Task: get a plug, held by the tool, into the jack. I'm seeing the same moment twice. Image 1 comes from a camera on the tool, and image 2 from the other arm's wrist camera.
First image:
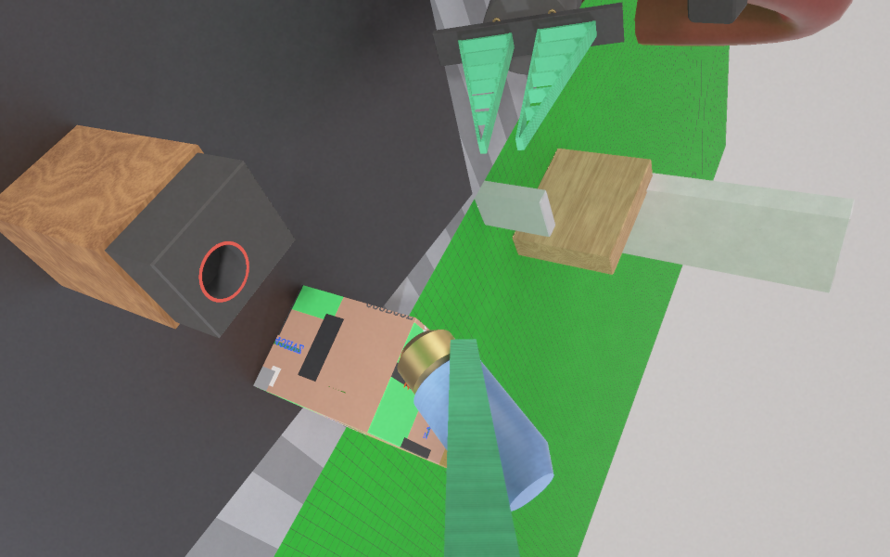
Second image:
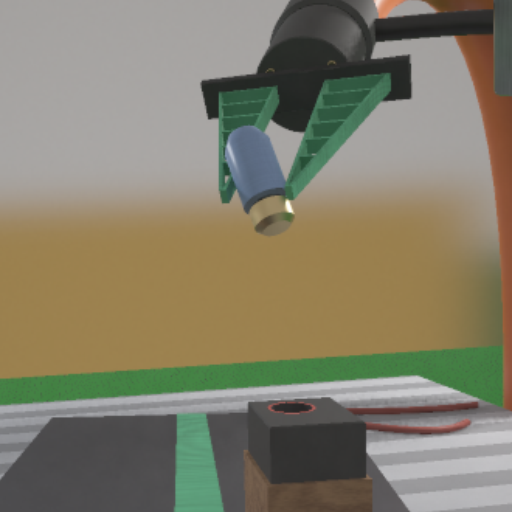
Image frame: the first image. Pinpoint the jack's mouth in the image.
[224, 271]
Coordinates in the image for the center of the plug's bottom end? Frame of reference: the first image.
[419, 346]
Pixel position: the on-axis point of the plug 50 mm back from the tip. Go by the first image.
[528, 488]
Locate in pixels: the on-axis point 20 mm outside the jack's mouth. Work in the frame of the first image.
[266, 284]
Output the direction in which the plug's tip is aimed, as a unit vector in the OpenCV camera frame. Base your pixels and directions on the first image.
[-0.56, -0.65, 0.51]
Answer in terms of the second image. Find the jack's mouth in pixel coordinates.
[291, 407]
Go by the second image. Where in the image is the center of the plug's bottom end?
[276, 228]
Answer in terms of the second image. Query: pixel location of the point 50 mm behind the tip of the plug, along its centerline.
[243, 137]
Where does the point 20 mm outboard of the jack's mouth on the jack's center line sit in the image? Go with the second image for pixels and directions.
[290, 364]
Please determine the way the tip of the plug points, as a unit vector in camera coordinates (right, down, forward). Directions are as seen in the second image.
[0.26, 0.90, -0.35]
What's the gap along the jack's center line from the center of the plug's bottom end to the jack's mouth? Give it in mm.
81 mm
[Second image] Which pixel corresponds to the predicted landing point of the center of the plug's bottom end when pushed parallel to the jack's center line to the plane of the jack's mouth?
[280, 406]
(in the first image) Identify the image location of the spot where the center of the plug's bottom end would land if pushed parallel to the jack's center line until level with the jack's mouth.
[227, 285]
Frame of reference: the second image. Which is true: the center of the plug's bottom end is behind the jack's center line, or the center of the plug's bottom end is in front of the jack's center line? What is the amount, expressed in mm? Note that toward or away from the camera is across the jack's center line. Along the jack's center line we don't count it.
behind, 1 mm
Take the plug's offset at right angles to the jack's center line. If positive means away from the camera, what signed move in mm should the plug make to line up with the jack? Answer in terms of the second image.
-1 mm
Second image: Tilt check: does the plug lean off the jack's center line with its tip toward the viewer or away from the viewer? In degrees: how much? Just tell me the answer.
toward, 26 degrees
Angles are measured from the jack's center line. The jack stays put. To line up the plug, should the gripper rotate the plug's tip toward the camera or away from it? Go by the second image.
Rotate the tip 26° away from the camera.
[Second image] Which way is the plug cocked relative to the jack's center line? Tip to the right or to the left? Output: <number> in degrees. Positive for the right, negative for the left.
17
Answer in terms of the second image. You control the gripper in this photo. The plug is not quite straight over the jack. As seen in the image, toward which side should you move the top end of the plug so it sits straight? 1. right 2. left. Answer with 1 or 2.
1
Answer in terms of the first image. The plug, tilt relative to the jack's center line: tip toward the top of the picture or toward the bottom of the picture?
up
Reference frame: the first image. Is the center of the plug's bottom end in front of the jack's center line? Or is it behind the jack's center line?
behind
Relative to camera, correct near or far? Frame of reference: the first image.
Near
